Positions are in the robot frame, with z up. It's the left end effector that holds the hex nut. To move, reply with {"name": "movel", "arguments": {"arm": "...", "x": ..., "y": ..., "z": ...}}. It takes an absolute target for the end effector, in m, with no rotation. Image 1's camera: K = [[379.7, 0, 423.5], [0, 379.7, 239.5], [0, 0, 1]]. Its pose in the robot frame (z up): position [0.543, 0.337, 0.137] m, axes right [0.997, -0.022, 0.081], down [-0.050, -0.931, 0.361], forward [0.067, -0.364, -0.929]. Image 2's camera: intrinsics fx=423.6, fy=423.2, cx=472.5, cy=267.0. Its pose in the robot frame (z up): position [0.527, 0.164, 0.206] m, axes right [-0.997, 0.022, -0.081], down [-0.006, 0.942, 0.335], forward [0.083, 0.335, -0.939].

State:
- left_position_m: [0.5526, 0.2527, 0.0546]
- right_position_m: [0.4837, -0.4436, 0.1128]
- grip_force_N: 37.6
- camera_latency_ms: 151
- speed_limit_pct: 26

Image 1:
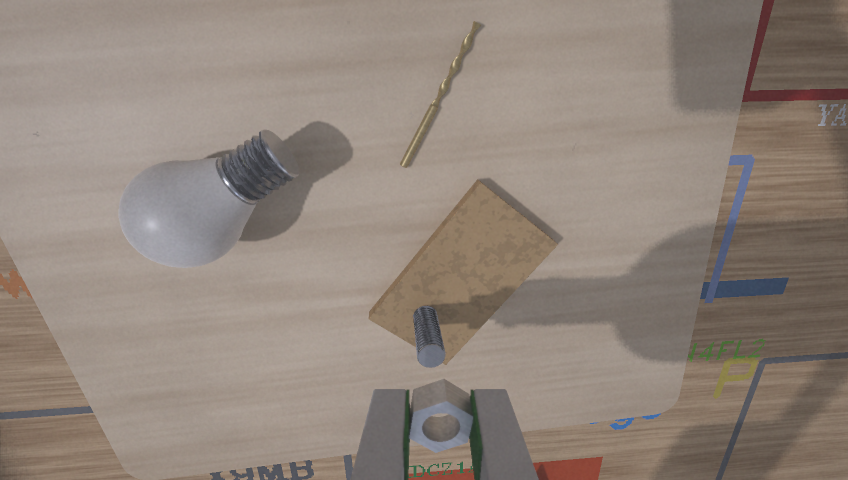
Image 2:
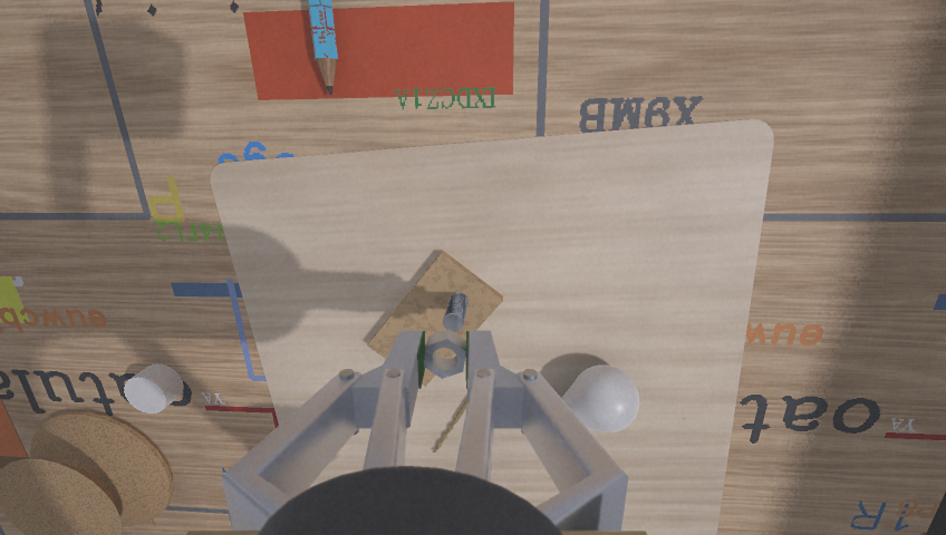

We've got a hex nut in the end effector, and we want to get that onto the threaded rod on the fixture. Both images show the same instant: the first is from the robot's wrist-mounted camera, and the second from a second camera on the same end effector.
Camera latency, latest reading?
151 ms
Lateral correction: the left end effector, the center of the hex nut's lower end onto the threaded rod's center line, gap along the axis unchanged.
{"name": "movel", "arguments": {"arm": "left", "x": 0.5526, "y": 0.2521, "z": 0.0546}}
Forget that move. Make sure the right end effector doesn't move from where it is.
{"name": "movel", "arguments": {"arm": "right", "x": 0.4837, "y": -0.4436, "z": 0.1128}}
